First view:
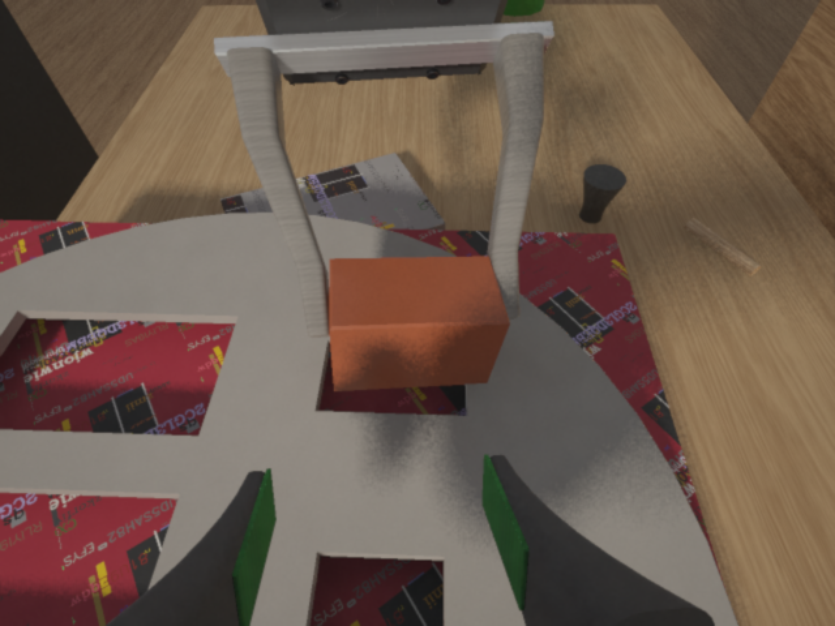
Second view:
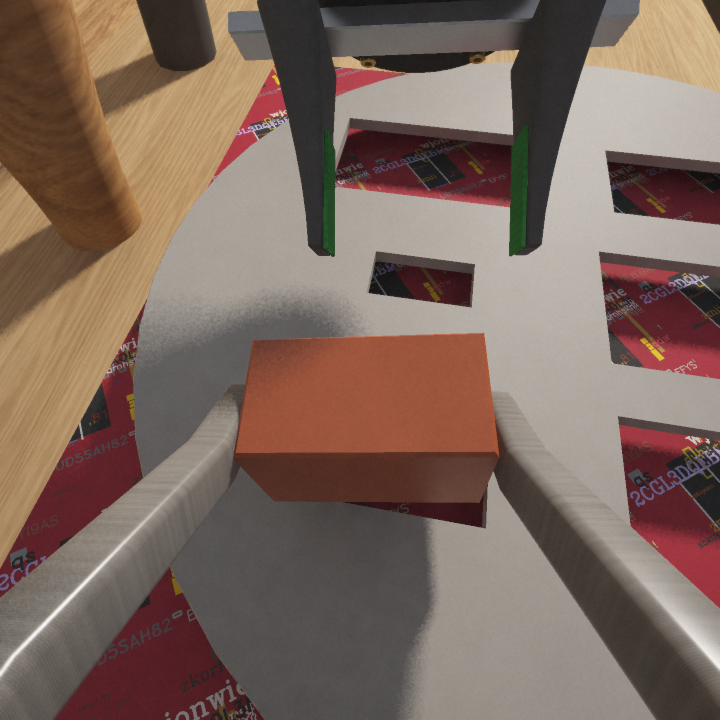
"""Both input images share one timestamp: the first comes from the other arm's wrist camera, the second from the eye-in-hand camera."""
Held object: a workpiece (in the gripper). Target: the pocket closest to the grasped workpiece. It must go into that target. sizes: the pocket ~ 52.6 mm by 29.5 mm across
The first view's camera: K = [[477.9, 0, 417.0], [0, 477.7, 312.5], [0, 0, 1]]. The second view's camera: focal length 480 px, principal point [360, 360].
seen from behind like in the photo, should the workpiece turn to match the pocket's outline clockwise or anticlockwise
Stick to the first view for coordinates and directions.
clockwise
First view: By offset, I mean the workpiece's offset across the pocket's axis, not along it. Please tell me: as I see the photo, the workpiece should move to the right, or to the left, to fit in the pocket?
To the left
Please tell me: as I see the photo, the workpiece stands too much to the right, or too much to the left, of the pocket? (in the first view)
Too much to the right
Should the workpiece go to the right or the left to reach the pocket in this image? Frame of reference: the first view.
The left
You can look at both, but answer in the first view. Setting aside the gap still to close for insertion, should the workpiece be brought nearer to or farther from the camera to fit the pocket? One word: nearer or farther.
nearer
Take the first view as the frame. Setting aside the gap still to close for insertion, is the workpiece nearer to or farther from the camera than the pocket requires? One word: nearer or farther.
farther
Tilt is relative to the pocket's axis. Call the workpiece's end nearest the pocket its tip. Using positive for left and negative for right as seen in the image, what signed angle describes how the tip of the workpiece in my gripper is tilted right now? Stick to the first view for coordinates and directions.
6°
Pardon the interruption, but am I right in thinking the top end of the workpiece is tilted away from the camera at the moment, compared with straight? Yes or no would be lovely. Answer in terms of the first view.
Yes
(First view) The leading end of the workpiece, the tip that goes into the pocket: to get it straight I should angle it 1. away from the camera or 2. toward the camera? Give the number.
1
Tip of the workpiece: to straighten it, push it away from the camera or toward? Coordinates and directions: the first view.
Away
